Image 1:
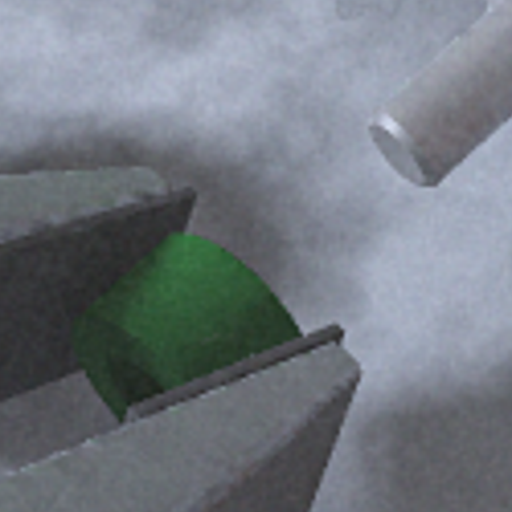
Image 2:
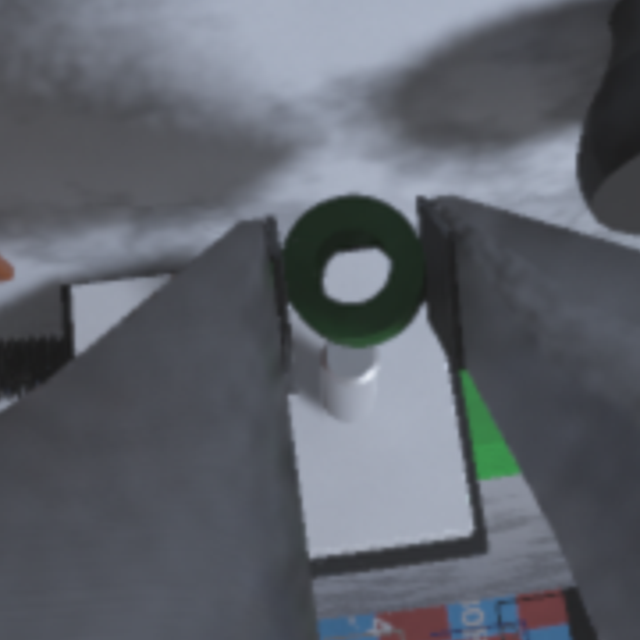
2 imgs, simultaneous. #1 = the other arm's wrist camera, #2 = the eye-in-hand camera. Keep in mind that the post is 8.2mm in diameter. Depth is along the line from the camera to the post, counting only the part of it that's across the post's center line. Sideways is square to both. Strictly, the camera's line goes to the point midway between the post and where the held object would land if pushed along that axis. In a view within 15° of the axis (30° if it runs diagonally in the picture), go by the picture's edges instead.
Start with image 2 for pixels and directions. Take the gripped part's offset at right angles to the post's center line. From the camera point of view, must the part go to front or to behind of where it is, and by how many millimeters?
To front, 4.8 mm

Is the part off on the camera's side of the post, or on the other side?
the other side

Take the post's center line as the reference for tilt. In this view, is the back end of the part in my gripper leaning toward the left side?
Yes

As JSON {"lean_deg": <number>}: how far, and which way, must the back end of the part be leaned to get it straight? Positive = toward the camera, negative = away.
{"lean_deg": -10.3}
